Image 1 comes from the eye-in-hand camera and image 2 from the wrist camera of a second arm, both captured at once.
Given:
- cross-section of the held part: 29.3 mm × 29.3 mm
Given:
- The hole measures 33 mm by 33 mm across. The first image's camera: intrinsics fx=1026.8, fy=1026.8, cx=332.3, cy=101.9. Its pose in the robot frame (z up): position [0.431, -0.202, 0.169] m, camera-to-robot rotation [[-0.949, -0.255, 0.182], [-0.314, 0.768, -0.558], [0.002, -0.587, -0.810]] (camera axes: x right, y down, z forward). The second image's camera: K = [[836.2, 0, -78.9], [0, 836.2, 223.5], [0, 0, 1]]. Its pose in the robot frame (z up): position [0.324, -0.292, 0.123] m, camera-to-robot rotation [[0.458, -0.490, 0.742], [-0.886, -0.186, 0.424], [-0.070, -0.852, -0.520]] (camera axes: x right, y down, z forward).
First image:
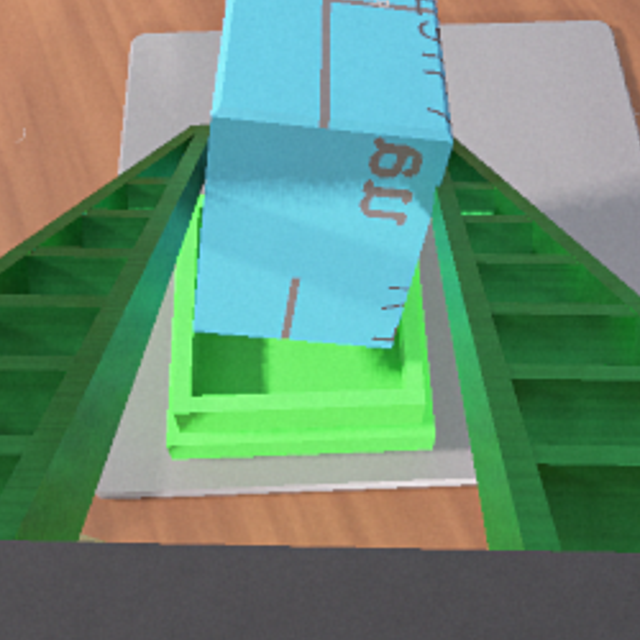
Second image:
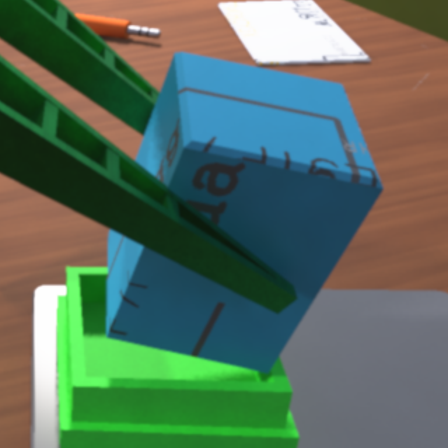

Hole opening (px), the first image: (297, 292)
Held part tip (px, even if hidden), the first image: (295, 265)
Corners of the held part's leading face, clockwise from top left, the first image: (216, 194), (378, 210), (383, 346), (199, 330)
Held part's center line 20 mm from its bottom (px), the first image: (311, 178)
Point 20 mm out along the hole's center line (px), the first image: (293, 232)
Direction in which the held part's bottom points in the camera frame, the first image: [-0.14, 0.74, 0.66]
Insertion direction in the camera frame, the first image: [0.00, 0.59, 0.81]
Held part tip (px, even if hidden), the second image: (180, 302)
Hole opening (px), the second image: (166, 322)
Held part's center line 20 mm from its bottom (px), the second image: (217, 225)
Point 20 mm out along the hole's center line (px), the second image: (175, 236)
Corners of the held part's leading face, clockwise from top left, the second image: (111, 241), (243, 269), (260, 371), (110, 338)
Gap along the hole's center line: 5.0 mm
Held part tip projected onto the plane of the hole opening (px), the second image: (178, 322)
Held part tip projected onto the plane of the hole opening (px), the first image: (296, 280)

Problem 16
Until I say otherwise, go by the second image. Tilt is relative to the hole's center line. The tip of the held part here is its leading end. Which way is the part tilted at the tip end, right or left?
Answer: Left

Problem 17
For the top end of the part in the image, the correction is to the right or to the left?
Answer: left

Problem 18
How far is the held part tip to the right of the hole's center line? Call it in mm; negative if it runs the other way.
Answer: 2.1

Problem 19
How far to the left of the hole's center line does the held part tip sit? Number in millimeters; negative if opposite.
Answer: -2.1

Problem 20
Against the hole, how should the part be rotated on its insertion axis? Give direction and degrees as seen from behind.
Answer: Anticlockwise 3°

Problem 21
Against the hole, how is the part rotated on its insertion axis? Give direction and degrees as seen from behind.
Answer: Clockwise 3°

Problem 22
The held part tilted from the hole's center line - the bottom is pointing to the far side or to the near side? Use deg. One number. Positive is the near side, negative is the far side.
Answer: -6
